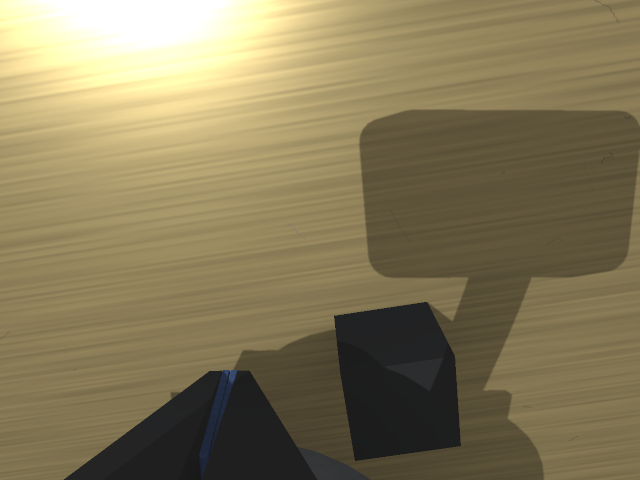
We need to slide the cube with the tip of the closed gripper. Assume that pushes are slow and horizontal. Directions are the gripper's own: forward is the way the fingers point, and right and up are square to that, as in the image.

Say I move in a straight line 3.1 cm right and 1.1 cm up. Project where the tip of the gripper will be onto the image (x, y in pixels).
(360, 345)

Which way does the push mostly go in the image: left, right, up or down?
right

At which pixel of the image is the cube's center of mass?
(393, 376)

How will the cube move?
It slides, and turns clockwise by about 30° (seen from above).
